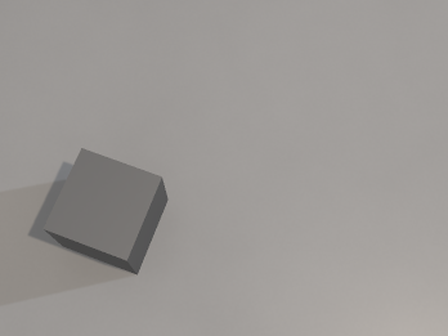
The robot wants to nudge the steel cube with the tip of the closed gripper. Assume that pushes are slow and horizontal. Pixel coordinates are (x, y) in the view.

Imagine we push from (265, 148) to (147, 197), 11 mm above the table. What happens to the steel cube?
It slides along with almost no turn.
